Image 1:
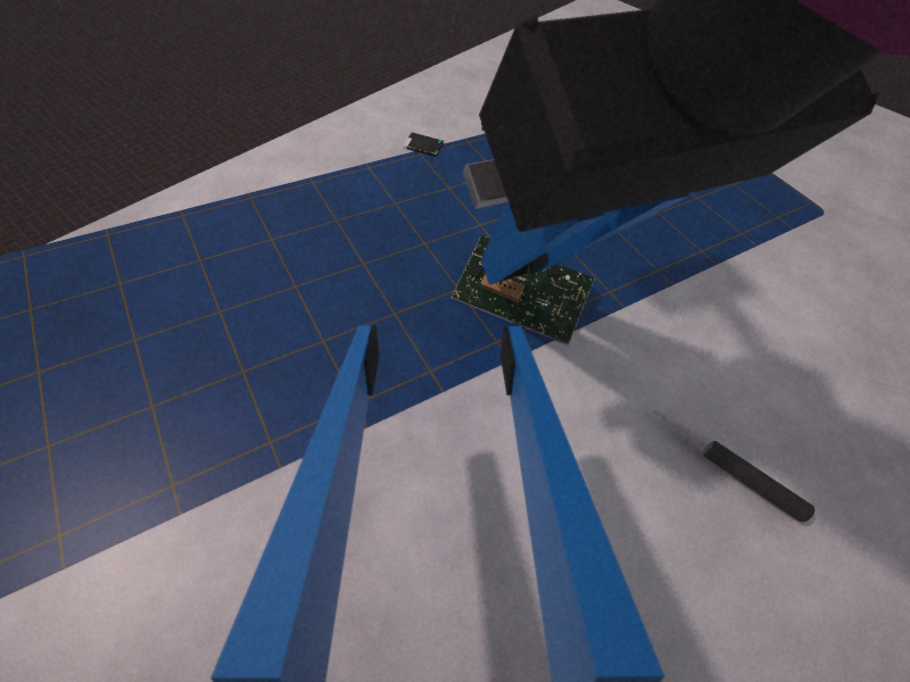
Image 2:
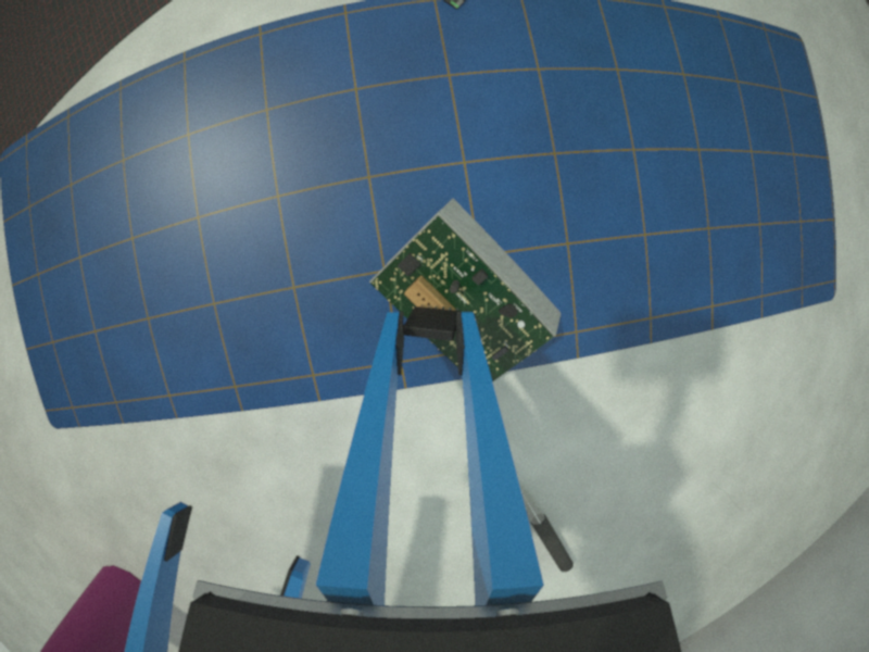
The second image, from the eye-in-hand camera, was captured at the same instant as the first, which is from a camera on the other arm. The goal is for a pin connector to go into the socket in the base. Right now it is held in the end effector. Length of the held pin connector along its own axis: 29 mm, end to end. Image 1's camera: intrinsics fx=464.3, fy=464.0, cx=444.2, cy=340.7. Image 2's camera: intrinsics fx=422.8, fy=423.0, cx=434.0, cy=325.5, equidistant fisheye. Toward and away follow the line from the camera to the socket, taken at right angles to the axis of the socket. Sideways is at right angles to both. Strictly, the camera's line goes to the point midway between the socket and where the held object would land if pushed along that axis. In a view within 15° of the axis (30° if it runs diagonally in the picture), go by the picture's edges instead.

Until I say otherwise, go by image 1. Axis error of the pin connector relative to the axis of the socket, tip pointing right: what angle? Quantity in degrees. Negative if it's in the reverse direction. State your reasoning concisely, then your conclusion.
Tip at (508,279)
10 mm back along its center line: (510,273)
If it were straight, that would be at (510,273)
The difference has a component of 0.0 px right
At about 1.53 px/mm, that's 0.0 / 1.53 = 0.0 mm
Its tail end leans asin(0.0 / 10) = 0° that way
Final answer: 0
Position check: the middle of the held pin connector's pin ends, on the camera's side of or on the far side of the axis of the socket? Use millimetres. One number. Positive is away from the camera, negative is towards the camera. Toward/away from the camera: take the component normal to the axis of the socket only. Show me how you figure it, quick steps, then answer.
Image 1: tip at (508,279), socket at (502,284)
Image 2: tip at (439,307), socket at (431,307)
Let g be the gap along the axis, d the offset away from image 1's camera, and s the offset to the right in image 1
s ≈ 3.4 mm
In image 1 it looks 3.9 mm out along the axis: 0.41 g + 0.91 d - 0.01 s = 3.9
In image 2 it looks -1.8 mm out along the axis: 0.44 g - 0.89 d + 0.1 s = -1.8
Solving: g = 2.0 mm, d = 3.4 mm
Final answer: +3.4
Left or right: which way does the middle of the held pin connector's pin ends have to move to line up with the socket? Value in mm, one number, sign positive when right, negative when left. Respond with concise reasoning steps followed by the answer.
Tip at (508,279), socket at (502,284)
Gap along the axis ≈ 2.0 mm
Pushed straight in, it lands at (508,280)
Its miss has a component of 5.0 px right
Scale that way ≈ 1.47 px/mm
Offset = 5.0 / 1.47 = 3.4 mm
Final answer: -3.4
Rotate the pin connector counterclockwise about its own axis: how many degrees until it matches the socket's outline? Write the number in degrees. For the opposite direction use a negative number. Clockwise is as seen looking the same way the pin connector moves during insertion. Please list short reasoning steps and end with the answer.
Across its tip, its midline runs from (496,283) to (521,275)
Matched to the socket, that would run from (496,274) to (521,284)
So it's rolled about 43° counterclockwise
Final answer: -43
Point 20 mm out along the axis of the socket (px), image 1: (505,271)
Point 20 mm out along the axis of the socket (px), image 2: (422,324)
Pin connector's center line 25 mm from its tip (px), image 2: (429,329)
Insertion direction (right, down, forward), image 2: [0.19, -0.43, 0.88]
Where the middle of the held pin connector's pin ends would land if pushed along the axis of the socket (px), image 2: (440,305)
